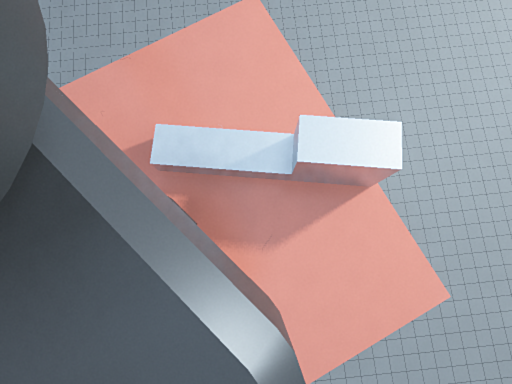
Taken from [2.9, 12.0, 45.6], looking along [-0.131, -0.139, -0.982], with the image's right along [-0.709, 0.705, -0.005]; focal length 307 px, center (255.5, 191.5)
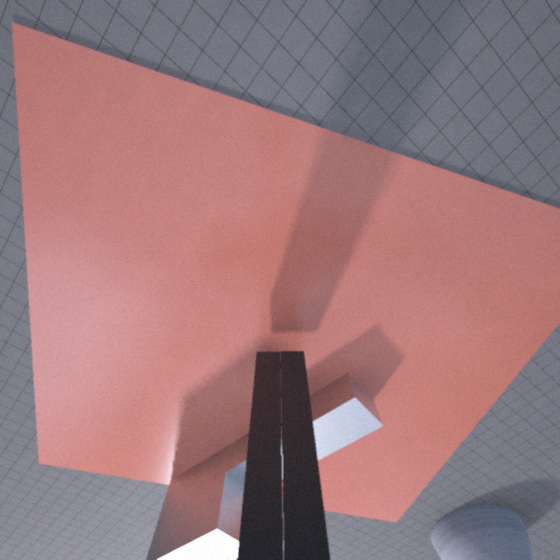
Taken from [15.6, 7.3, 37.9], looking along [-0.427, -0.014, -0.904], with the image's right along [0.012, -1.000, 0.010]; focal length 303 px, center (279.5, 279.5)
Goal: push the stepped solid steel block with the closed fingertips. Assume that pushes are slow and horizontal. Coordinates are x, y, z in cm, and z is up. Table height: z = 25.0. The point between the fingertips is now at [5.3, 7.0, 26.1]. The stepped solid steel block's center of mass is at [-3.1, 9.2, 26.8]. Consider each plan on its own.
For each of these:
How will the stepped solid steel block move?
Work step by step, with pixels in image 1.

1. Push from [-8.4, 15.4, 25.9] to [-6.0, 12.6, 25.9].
Center of mass: [293, 153]
Path: [414, 166] to [358, 162]
The line of the push goes through the center of mass.
That leaves almost no lever to turn it.
Answer: It slides along with almost no turn.

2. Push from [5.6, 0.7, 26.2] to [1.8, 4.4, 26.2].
Center of mass: [293, 153]
Path: [106, 158] to [187, 156]
Looking along the push, its line passes 0.1 cm left of the center of mass.
That leaves almost no lever to turn it.
Answer: It slides along with almost no turn.

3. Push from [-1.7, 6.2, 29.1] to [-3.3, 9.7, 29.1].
Center of mass: [293, 153]
Path: [242, 121] to [307, 144]
The line of the push goes through the center of mass.
That leaves almost no lever to turn it.
Answer: It slides along with almost no turn.
